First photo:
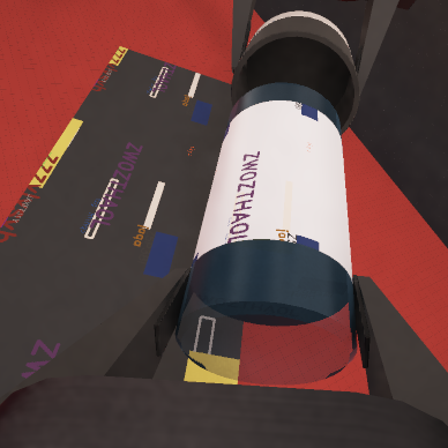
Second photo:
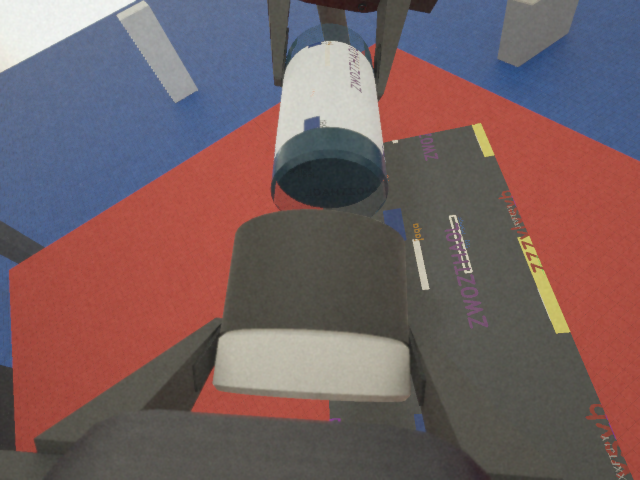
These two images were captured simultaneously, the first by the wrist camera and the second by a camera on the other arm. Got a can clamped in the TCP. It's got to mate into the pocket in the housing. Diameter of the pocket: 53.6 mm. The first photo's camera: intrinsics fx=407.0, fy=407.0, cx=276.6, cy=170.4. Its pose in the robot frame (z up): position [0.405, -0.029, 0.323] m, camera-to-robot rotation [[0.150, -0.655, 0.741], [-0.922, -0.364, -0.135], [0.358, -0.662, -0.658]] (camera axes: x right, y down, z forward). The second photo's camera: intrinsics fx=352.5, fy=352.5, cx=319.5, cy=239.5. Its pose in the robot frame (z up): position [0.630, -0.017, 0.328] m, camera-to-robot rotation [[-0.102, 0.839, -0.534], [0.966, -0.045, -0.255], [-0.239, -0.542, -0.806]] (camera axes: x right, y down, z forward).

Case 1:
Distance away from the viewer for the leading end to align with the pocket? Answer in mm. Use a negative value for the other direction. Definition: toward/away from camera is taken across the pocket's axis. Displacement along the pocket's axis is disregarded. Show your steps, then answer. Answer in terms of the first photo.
The first photo: leading end at [284, 128], pocket at [294, 97]
The second photo: leading end at [329, 198], pocket at [319, 245]
Let g be the gap along the axis, d the offset away from the first photo's camera, and s the offset to the right in the first photo
s ≈ -2.7 mm
In the first photo it looks 13.1 mm out along the axis: 0.35 g + 0.94 d + 0.02 s = 13.1
In the second photo it looks 18.7 mm out along the axis: 0.94 g - 0.35 d = 18.7
Solving: g = 22.0 mm, d = 5.8 mm
Answer: -5.8

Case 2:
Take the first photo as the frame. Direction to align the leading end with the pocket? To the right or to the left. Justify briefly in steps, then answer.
Leading end at [284, 128], pocket at [294, 97]
Gap along the axis ≈ 22.1 mm
Pushed straight in, it lands at [287, 108]
Its miss has a component of 6.0 px to the left
Scale that way ≈ 2.19 px/mm
Offset = 6.0 / 2.19 = 2.7 mm
Answer: right

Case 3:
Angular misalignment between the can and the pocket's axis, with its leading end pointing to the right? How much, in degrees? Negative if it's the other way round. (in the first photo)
-2

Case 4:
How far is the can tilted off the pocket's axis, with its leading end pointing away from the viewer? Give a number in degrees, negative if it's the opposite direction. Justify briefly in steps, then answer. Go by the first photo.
If it were straight, the can would be seen about 25° from end-on
It's seen about 38° from end-on
Its tail end leans 38 - 25 = 13° away from the viewer, so its leading end points toward the viewer
Answer: -13
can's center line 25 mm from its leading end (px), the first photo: [280, 169]
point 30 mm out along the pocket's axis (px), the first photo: [291, 124]
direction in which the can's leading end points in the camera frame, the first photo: [0.07, -0.69, 0.72]
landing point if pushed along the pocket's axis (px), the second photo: [326, 251]

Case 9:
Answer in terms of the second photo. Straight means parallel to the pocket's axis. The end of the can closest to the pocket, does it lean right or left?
It leans right.

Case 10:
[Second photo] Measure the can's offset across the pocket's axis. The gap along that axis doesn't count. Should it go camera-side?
Yes.

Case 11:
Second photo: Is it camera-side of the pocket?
No.

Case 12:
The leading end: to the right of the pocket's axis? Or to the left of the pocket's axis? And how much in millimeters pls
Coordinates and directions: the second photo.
right, 2.6 mm

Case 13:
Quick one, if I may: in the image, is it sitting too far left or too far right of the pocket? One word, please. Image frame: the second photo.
right
